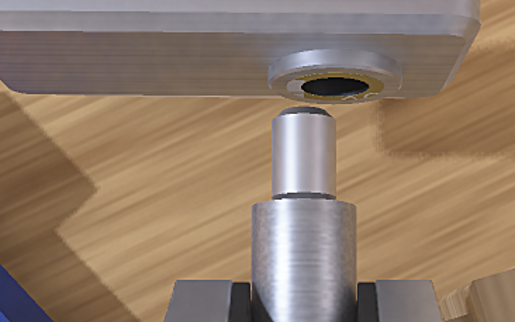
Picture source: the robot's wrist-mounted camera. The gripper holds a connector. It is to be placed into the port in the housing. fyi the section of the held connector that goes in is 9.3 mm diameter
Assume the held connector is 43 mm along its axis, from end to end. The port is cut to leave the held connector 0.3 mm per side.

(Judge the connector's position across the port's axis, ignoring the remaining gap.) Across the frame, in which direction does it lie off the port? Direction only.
left
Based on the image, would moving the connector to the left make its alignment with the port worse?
Yes
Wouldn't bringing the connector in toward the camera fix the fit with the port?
Yes
